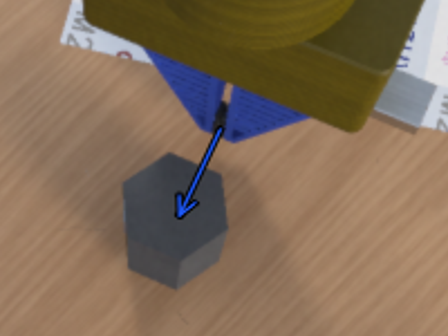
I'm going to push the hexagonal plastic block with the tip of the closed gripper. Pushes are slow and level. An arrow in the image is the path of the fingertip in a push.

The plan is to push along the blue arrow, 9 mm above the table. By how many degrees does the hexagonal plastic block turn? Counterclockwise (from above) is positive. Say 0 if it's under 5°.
0
